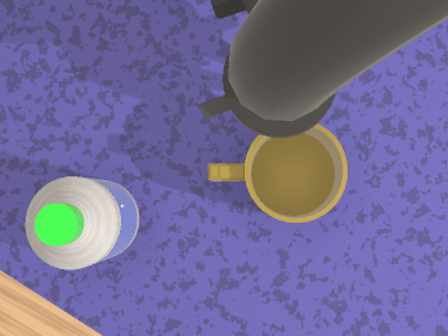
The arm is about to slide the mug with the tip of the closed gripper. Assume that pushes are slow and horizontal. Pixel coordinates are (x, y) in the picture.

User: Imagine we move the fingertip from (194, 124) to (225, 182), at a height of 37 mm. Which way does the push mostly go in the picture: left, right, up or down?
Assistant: down

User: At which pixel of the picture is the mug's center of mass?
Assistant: (286, 172)

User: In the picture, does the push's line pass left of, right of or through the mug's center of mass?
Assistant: Left of it

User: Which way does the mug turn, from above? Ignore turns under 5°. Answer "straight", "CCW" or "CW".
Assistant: CCW
